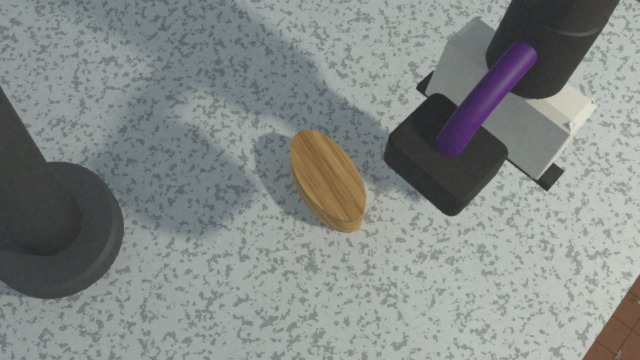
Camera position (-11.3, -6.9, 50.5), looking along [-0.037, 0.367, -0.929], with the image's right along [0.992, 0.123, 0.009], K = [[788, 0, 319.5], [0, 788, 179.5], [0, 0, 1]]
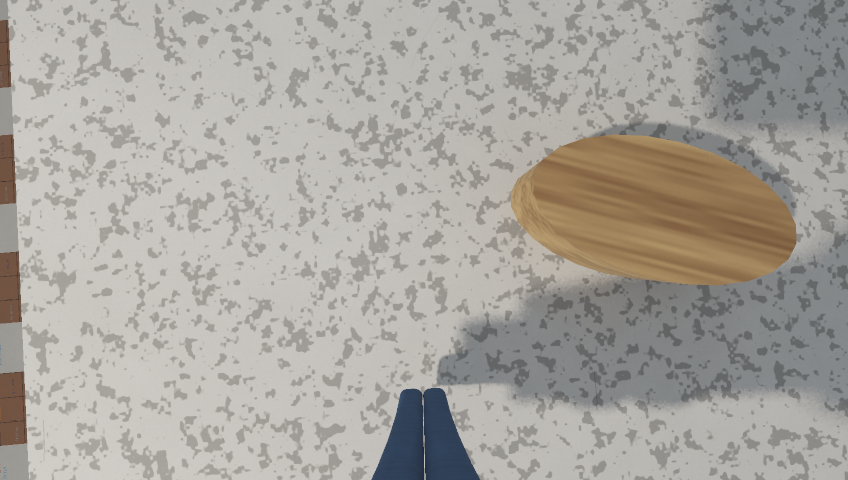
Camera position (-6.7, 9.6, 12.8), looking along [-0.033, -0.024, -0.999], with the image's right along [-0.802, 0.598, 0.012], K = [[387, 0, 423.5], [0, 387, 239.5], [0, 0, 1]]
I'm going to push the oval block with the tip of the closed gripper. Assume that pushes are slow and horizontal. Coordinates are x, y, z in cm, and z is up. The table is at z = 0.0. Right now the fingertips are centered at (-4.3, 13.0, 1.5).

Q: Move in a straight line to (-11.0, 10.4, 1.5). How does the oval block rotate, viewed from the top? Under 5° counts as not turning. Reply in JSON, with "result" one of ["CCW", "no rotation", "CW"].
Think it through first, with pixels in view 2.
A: The push goes from (423, 401) to (553, 190).
In view 2, it goes mostly up.
The center of mass is at (638, 214).
The push's line passes left of the center of mass.
Pushing up, left of the center of mass, turns it clockwise.
Answer: {"result": "CW"}
